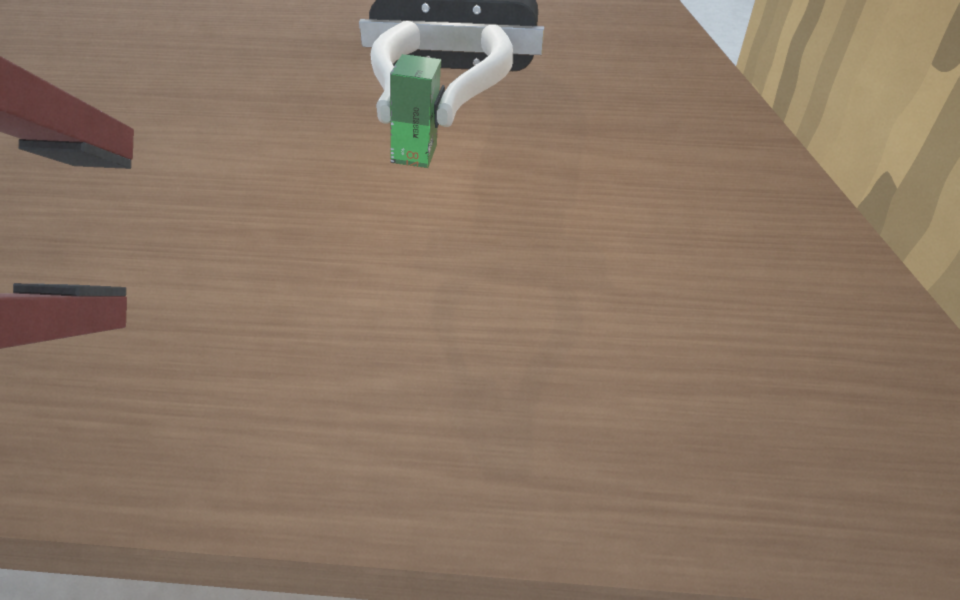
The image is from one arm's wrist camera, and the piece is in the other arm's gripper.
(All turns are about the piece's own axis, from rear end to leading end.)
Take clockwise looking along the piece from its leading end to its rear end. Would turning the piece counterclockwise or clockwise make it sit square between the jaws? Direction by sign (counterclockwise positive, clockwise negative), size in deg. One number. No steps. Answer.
5.1
